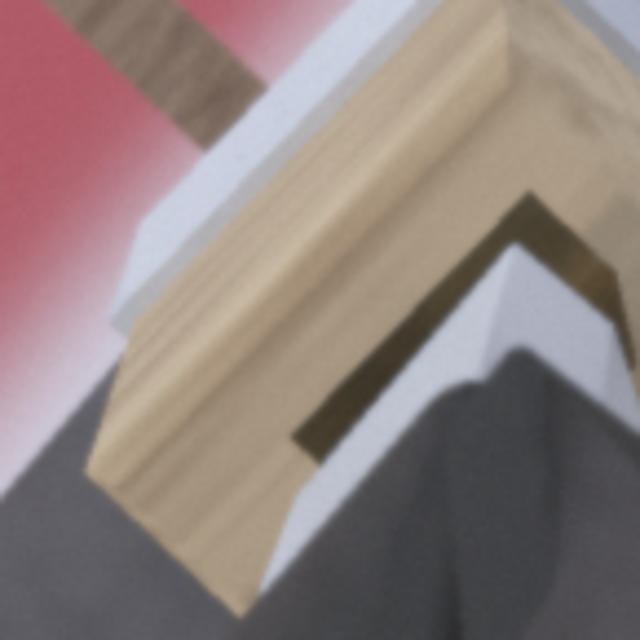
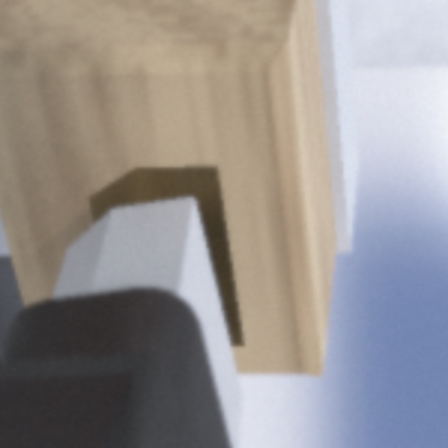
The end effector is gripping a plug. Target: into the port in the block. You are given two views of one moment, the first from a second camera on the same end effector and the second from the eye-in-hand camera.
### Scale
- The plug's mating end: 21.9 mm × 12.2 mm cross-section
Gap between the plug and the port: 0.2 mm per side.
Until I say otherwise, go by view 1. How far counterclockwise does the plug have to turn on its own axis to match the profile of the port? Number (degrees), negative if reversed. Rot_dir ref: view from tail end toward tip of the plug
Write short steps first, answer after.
Across its tip, its midline runs from [404, 369] to [564, 505]
Matched to the port, that would run from [410, 362] to [557, 511]
So it's rolled about 6° counterclockwise
So: -6
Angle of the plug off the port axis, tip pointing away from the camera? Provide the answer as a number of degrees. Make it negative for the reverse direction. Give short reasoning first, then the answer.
If it were straight, the plug would be seen about 28° from end-on
It's seen about 31° from end-on
Its tail end leans 31 - 28 = 3° away from the camera, so its tip points toward the camera
So: -3
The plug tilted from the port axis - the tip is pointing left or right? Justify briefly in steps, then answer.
Tip at [483, 437]
10 mm back along its center line: [458, 537]
If it were straight, that would be at [487, 531]
The difference has a component of 29.5 px left
At about 18.08 px/mm, that's 29.5 / 18.08 = 1.6 mm
Its tail end leans asin(1.6 / 10) = 9° that way, so its tip points right
So: Right
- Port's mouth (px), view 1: [480, 381]
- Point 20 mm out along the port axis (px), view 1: [488, 565]
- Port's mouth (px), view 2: [166, 261]
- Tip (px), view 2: [154, 308]
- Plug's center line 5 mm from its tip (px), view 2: [148, 340]
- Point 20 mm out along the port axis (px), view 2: [127, 416]
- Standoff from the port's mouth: 6.6 mm
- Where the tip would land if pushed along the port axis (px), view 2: [165, 261]
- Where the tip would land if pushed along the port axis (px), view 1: [481, 382]
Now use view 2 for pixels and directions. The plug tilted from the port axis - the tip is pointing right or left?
Left
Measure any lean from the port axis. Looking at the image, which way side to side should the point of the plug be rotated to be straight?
Right
